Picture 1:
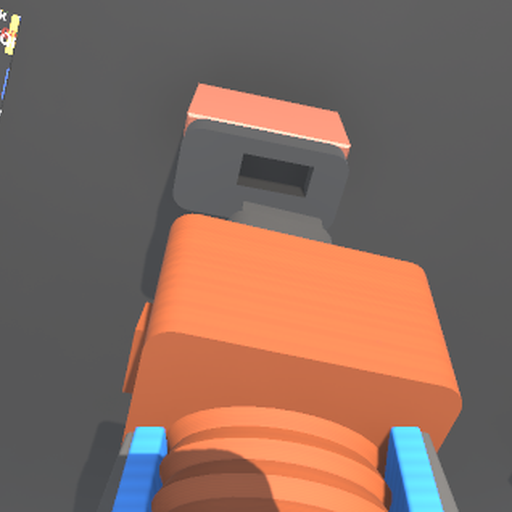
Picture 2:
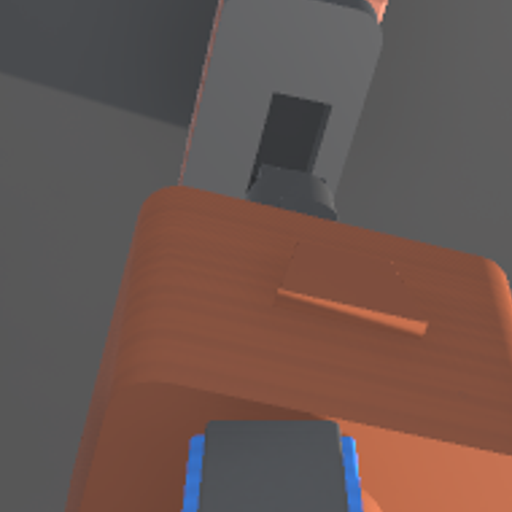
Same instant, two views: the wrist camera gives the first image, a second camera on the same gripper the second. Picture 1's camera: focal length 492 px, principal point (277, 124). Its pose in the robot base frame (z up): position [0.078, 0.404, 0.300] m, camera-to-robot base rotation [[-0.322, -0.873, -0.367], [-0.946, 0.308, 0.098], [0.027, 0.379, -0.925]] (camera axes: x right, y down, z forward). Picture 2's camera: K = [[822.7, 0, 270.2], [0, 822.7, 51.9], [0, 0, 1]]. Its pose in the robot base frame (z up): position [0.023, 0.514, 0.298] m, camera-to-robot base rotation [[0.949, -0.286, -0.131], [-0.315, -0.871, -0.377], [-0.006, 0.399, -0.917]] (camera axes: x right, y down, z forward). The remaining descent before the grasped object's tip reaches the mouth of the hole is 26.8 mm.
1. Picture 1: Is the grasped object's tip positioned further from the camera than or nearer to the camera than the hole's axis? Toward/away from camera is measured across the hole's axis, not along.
further

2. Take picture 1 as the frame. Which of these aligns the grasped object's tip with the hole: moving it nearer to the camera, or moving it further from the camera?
nearer

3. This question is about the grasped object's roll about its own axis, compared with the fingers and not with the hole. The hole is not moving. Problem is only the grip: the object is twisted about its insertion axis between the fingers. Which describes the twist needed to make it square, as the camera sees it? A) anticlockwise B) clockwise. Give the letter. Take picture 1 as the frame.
A

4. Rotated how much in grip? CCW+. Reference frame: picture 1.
-15°

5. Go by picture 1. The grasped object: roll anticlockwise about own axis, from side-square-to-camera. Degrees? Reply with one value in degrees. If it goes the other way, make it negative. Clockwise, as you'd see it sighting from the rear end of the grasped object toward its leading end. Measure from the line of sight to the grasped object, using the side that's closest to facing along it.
-15

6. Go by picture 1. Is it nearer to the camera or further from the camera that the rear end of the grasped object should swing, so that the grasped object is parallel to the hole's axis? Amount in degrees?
0 degrees

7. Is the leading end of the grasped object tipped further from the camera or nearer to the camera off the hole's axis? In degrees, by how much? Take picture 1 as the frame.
0 degrees

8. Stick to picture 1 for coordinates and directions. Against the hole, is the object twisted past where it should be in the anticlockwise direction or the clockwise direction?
clockwise

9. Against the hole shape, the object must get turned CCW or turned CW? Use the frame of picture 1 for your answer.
CCW

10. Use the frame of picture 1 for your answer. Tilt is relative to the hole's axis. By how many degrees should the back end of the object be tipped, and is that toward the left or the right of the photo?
2°, toward the right.

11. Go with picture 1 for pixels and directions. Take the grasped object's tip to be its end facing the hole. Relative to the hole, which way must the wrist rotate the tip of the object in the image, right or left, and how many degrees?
Left, 2 degrees
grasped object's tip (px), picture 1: (277, 224)
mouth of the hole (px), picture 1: (275, 176)
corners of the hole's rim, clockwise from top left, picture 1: (243, 153), (314, 167), (305, 197), (236, 184)
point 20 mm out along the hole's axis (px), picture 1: (276, 205)
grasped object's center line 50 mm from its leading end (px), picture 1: (277, 354)
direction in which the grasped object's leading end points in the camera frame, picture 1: [0.00, -0.37, 0.93]
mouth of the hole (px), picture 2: (288, 150)
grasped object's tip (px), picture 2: (275, 224)
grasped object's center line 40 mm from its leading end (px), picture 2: (276, 384)
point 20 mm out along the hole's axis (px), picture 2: (289, 202)
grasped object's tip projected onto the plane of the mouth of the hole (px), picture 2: (275, 150)
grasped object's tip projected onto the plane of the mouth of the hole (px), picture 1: (275, 182)
